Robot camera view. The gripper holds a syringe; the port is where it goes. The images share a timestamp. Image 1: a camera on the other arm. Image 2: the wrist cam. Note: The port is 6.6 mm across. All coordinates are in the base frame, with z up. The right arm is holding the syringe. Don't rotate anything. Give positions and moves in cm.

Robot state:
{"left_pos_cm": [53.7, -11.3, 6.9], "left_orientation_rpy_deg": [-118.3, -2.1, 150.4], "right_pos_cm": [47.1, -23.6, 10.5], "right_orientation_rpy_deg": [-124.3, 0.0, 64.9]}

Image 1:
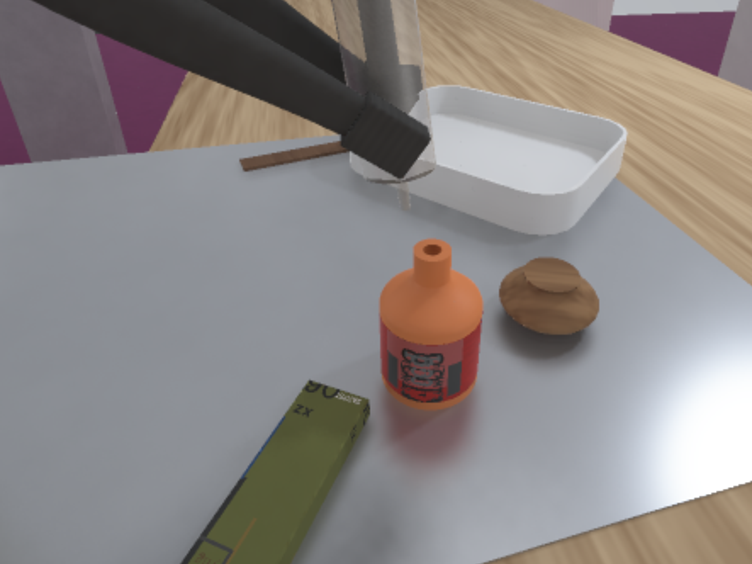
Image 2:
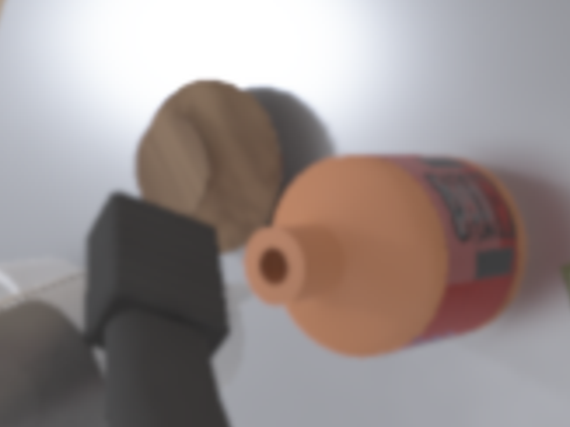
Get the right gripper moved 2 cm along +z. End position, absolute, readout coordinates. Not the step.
[47.1, -23.6, 12.5]
